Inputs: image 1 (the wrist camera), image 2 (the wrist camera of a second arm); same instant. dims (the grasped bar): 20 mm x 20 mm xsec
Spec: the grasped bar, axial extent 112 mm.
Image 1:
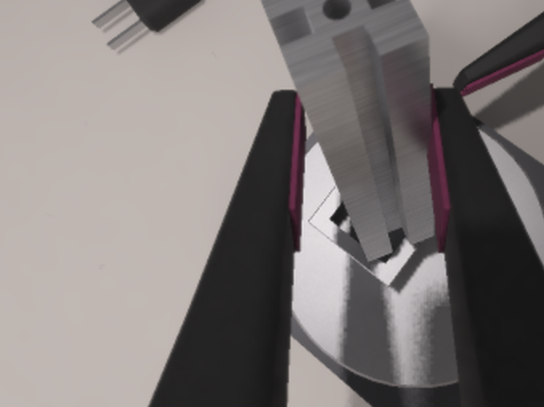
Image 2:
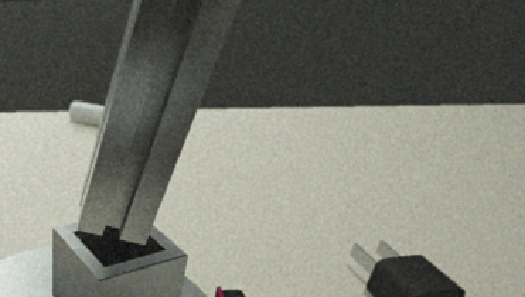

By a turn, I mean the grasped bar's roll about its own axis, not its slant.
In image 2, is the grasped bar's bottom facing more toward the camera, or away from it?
Away
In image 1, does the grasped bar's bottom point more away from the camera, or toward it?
Away
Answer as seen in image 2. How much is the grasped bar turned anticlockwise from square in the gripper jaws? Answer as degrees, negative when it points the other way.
20.7
